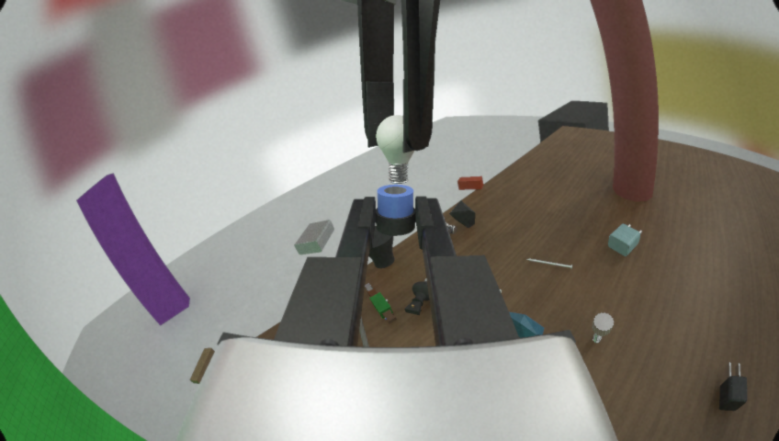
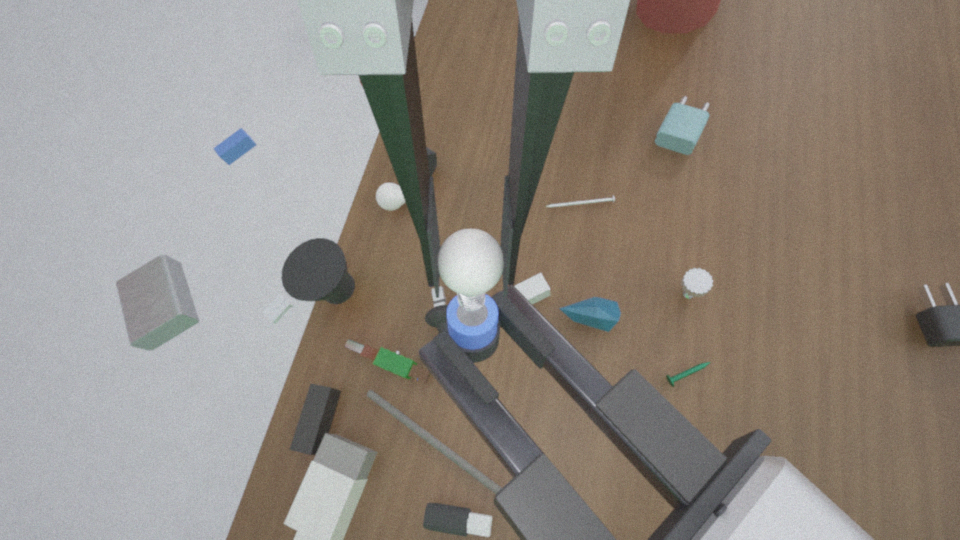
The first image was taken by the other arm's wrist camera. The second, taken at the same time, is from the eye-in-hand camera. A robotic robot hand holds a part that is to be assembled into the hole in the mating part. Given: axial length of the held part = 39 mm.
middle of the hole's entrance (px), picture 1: (395, 190)
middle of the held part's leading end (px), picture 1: (398, 180)
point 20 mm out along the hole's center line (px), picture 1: (394, 157)
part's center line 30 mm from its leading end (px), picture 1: (398, 130)
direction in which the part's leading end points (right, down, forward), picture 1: [0.02, 0.90, 0.44]
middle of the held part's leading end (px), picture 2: (471, 299)
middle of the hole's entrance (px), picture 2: (472, 312)
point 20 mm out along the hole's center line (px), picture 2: (471, 287)
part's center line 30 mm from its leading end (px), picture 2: (470, 256)
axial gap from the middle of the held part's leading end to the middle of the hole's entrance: 4.9 mm
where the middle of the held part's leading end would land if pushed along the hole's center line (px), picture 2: (471, 305)
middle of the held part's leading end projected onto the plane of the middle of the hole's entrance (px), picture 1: (398, 188)

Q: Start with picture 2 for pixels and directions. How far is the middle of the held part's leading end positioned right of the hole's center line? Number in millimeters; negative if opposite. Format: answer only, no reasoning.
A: -0.2

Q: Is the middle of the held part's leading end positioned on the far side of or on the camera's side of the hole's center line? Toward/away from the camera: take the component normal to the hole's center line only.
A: far side

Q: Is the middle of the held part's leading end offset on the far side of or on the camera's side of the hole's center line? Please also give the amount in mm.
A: far side, 3.6 mm

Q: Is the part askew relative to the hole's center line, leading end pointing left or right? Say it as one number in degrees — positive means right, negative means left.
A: 0

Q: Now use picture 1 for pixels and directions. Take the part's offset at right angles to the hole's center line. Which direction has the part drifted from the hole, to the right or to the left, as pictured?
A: It has drifted to the right.

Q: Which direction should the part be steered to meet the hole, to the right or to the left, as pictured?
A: It should be steered to the left.
